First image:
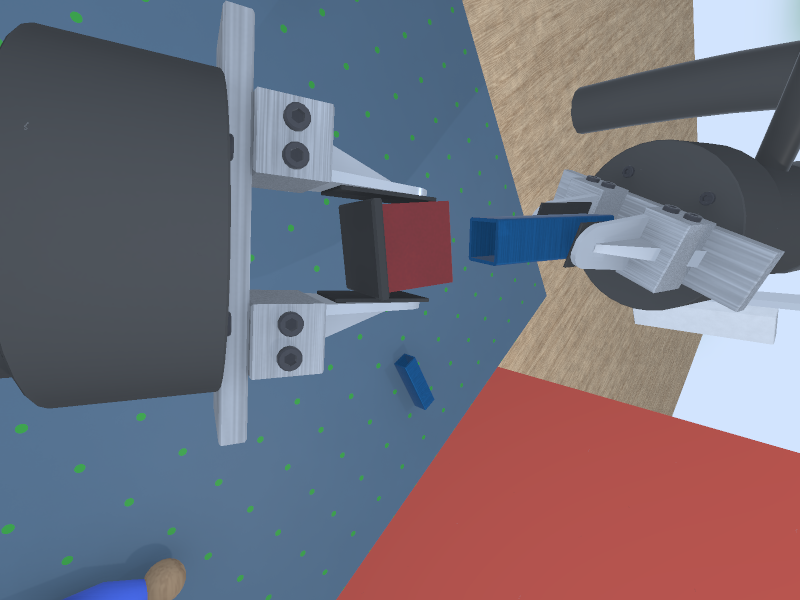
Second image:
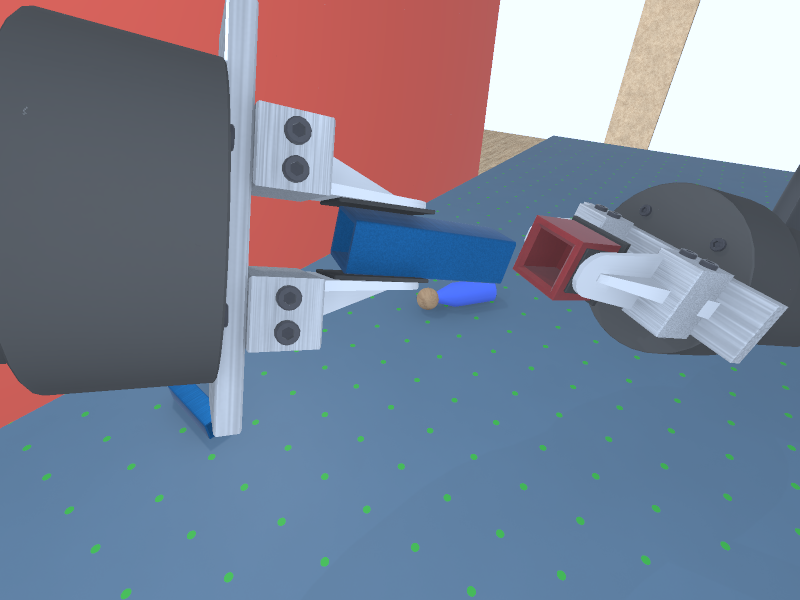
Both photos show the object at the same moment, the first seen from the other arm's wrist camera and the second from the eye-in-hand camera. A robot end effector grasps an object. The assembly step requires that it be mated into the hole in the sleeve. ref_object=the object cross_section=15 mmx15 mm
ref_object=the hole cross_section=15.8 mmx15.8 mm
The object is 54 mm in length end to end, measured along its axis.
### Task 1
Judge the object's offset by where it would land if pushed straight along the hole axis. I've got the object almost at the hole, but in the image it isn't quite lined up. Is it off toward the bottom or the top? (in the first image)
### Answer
bottom
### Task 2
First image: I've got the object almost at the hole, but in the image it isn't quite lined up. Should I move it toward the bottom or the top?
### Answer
top
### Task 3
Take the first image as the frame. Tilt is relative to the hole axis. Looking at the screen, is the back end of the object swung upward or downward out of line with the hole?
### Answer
downward
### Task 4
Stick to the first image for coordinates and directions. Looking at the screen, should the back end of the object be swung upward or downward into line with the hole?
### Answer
upward
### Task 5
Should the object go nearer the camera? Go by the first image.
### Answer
Yes
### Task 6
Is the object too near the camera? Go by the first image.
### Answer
No
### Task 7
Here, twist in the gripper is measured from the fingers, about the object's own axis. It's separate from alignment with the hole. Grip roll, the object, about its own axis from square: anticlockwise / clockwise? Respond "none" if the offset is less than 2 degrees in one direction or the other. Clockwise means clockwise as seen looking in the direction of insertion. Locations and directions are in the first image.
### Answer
Clockwise
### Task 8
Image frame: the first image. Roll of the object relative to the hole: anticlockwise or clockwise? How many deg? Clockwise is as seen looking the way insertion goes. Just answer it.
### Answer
Anticlockwise, 5 degrees
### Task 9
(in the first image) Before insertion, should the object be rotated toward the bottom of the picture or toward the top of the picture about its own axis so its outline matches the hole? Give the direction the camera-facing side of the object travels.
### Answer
Up
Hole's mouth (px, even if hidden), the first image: (430, 241)
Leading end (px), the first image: (482, 240)
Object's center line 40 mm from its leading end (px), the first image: (568, 235)
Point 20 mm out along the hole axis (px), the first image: (482, 236)
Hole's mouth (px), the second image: (543, 256)
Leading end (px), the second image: (494, 255)
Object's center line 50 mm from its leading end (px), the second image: (356, 239)
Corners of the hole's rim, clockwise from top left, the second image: (538, 227), (570, 246), (549, 287), (520, 265)
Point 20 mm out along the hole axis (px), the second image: (502, 253)
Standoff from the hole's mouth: 21.3 mm
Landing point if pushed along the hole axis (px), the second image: (538, 258)
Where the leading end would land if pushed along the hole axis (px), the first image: (428, 247)
